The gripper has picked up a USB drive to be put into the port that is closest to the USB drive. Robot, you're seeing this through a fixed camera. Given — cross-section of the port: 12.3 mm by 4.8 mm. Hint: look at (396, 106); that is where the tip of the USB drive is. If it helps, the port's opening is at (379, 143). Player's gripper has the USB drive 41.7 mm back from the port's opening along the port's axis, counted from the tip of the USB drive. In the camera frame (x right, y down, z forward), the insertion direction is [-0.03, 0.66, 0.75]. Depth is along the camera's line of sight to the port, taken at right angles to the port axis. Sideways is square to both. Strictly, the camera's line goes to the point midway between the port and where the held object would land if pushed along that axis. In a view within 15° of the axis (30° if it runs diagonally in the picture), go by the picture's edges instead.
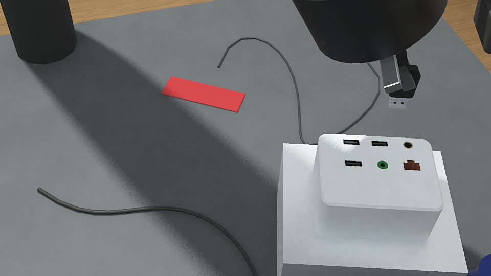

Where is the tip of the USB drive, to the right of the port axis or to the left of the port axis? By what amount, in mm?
3.5 mm right
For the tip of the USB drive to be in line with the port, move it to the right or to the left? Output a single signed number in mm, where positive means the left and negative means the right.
3.5
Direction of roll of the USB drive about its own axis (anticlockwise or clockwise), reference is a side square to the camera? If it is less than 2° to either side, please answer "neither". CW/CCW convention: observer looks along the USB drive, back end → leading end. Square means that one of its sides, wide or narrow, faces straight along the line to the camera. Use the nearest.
anticlockwise
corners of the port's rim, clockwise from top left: (371, 140), (387, 141), (387, 146), (372, 145)
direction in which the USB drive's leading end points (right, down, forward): [-0.05, 0.66, 0.75]
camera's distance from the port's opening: 47.1 cm
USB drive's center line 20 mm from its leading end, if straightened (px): (402, 86)
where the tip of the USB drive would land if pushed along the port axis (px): (384, 143)
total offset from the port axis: 3.8 mm
